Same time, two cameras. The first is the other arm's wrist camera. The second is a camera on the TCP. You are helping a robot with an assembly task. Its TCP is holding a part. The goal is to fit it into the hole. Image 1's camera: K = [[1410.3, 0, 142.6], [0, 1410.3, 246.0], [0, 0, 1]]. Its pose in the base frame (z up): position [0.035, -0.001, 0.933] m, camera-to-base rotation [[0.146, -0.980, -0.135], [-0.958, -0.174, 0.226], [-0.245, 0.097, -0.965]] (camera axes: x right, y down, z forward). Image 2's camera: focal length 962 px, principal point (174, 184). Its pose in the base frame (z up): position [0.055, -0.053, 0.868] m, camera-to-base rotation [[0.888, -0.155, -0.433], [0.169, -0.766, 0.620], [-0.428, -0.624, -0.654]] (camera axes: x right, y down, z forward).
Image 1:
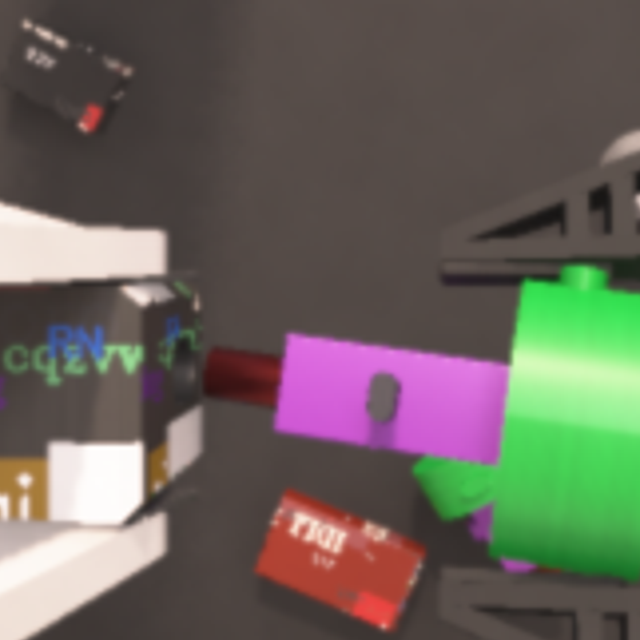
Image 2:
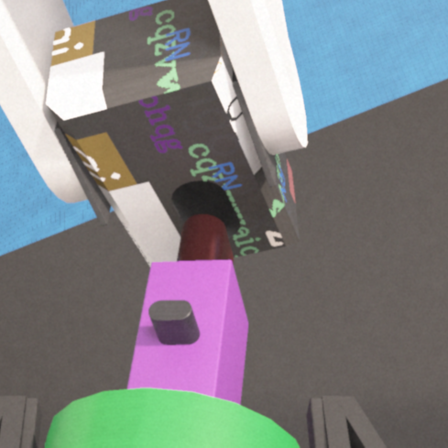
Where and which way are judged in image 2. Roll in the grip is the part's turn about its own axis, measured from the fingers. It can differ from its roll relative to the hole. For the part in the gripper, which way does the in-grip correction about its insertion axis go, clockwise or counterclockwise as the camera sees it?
clockwise

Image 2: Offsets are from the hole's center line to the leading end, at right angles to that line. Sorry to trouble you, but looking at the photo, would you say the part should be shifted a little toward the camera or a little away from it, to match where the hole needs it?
toward

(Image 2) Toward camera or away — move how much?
2.7 mm toward the camera.

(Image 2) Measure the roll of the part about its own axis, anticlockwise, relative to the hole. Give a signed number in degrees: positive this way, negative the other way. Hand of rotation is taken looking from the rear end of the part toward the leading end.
-7

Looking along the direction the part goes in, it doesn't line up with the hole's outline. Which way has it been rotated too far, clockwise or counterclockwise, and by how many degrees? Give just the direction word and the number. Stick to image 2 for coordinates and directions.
clockwise 7

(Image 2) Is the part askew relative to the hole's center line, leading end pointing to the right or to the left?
right

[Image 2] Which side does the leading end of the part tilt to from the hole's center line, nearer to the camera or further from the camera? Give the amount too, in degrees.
2 deg further

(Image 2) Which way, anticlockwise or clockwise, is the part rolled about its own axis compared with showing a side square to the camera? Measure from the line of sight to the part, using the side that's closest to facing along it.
anticlockwise

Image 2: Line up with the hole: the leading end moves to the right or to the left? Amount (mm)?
0.2 mm left
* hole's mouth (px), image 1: (183, 369)
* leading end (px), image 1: (214, 373)
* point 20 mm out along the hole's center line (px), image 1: (357, 372)
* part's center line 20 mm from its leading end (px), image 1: (384, 398)
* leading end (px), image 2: (208, 241)
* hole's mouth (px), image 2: (206, 212)
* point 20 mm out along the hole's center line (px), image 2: (210, 332)
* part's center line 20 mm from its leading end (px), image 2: (191, 361)
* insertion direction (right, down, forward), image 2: [0.00, -0.75, 0.66]
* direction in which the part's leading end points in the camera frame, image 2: [0.14, -0.73, 0.67]
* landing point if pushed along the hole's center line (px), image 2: (208, 224)
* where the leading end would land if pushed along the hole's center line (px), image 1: (187, 372)

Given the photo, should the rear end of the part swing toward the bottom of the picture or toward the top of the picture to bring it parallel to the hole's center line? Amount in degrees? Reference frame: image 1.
7 deg up

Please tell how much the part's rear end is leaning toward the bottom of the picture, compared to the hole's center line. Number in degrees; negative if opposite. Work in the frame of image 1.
7
